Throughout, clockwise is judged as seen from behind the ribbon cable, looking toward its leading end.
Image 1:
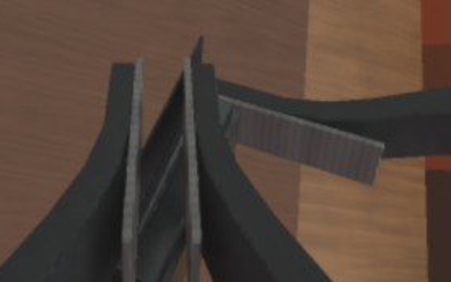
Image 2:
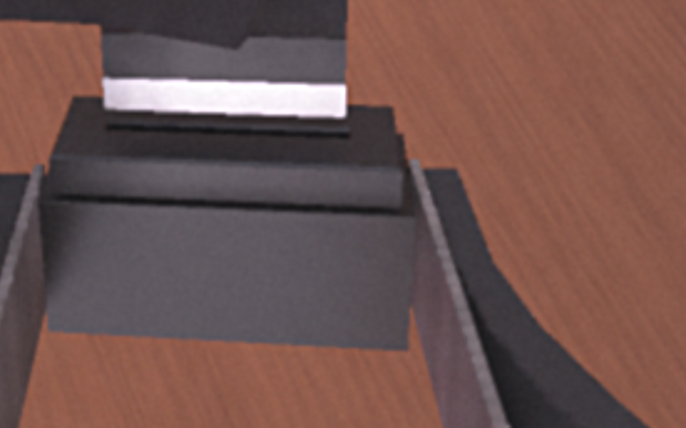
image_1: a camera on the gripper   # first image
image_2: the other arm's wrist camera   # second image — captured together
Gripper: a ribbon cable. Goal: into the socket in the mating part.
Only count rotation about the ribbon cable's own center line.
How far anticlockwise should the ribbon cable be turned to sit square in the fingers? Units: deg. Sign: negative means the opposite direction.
25
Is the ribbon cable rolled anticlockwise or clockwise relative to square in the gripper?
clockwise
